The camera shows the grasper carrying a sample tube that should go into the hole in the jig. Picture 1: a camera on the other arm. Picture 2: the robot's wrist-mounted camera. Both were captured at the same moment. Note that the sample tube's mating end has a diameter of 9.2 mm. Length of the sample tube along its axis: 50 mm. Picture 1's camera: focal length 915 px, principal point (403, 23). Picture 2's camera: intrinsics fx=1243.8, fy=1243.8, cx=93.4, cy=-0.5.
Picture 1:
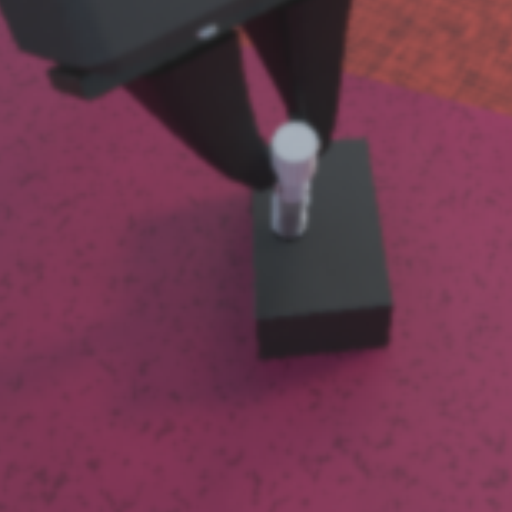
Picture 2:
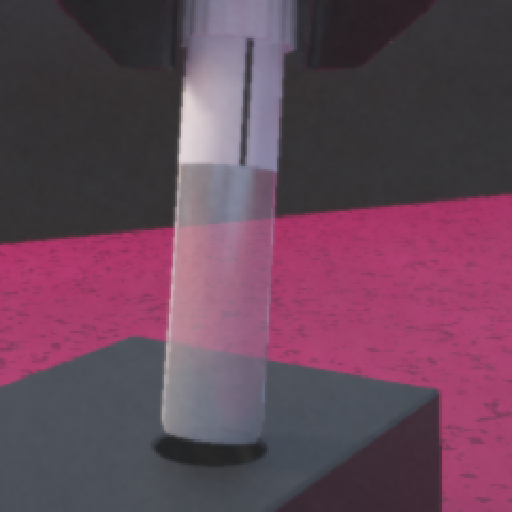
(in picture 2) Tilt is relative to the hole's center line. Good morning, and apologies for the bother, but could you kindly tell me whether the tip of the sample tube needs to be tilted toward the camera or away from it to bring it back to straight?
Away

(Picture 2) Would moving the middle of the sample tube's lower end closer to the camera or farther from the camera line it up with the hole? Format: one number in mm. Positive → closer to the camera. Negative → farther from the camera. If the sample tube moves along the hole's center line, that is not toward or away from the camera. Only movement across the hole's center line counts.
-0.1

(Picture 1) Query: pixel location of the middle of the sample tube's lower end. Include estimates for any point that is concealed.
(289, 225)

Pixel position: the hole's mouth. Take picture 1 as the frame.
(289, 227)

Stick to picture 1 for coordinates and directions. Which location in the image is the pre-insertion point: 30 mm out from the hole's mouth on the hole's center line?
(288, 163)

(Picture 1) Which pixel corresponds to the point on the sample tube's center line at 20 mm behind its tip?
(291, 195)

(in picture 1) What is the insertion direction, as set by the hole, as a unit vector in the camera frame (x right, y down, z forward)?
[-0.06, 0.75, 0.66]

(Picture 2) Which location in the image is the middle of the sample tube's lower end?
(211, 435)

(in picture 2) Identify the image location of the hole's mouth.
(209, 445)

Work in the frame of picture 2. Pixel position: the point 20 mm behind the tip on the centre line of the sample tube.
(224, 214)

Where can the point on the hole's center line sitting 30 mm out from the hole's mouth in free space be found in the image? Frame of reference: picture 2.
(208, 118)

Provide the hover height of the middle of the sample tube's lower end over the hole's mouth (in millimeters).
1.0

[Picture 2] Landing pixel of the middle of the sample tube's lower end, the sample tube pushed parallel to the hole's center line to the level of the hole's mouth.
(211, 446)

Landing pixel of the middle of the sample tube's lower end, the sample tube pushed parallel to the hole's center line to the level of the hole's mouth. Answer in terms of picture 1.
(289, 227)

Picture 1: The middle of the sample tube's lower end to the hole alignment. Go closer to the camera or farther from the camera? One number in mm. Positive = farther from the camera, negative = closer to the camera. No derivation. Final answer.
0.0

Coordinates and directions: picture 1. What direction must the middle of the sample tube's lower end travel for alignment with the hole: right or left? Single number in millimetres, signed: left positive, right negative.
-0.2
